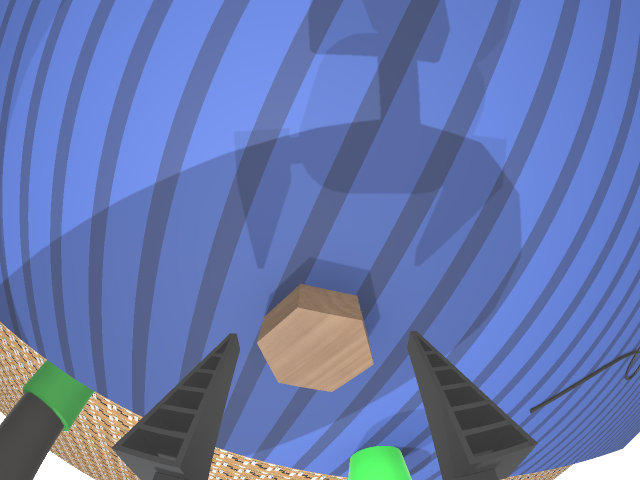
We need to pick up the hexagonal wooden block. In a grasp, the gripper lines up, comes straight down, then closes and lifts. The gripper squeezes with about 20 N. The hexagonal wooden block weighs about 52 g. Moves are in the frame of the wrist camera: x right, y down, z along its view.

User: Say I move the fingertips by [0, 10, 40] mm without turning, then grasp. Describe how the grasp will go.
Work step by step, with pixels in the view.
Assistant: Open fingertips: [254, 336] and [389, 335]
Their height above the table: 8 mm
Way in: clear.
The fingers overlap it by 18 mm from their tips.
Width at the pads: 67 mm
Once gripped, the pads press on it about 15° from head-on.
Weight: about 52 g
Center of mass: [316, 341], 1 mm horizontally from the middle of where it's gripped
The pads can hold that.
Answer: It's held firmly, and lifts cleanly.

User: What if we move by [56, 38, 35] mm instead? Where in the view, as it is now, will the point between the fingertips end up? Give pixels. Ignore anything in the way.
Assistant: [406, 374]

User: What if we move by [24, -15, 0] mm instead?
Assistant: [371, 314]

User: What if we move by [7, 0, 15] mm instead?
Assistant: [335, 334]
